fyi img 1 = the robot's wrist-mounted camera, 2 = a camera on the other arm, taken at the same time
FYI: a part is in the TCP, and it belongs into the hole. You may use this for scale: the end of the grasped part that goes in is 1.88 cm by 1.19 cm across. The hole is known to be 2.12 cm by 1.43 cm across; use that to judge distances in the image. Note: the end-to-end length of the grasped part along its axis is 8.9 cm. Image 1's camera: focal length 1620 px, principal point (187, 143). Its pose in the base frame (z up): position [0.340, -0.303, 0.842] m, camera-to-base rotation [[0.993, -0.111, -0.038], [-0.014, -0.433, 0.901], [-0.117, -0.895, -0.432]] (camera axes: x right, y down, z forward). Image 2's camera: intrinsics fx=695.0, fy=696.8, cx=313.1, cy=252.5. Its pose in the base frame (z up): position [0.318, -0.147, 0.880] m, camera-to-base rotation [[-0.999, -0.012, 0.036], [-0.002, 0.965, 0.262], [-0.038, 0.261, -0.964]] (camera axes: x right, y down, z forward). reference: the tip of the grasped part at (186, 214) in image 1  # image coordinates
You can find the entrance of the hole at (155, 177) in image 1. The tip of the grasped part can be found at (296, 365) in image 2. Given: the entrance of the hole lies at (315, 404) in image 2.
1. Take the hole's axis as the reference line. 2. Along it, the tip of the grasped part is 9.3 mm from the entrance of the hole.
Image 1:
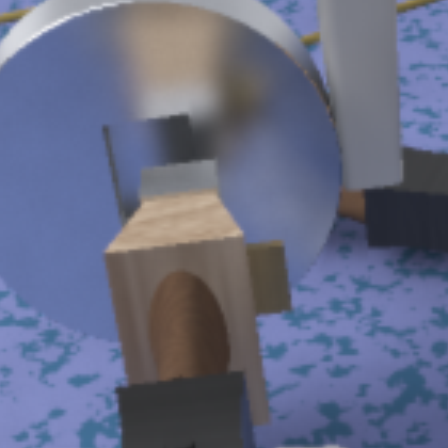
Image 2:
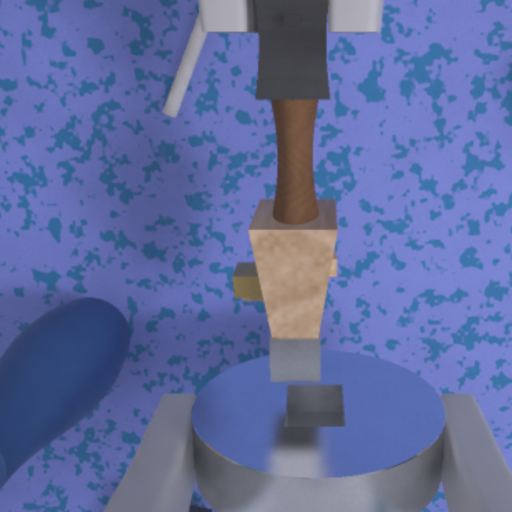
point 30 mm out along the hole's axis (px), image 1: (154, 264)
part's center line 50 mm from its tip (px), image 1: (190, 383)
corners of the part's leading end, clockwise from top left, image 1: (143, 168), (214, 159), (228, 258), (159, 267)
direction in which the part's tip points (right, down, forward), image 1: [-0.01, -0.41, 0.91]
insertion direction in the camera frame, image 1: [-0.01, -0.41, 0.91]
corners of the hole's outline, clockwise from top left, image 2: (288, 384), (341, 384), (345, 426), (284, 426)
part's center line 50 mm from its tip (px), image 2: (295, 166)
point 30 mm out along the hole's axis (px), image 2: (315, 291)
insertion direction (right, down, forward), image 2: [0.00, 0.96, 0.29]
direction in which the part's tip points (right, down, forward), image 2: [0.00, 0.96, 0.29]
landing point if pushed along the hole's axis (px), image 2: (297, 398)
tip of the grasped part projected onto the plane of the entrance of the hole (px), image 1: (185, 189)

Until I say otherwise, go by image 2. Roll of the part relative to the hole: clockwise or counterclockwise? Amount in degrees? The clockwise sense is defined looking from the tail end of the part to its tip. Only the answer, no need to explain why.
clockwise, 1 degree

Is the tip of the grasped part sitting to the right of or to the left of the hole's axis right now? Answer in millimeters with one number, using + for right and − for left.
-4.5

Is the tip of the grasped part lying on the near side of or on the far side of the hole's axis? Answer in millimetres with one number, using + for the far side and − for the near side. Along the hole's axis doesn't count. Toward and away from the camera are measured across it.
2.9

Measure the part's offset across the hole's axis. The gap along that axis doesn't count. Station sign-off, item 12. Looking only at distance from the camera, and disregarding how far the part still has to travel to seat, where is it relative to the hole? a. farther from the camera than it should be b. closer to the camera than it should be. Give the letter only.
a
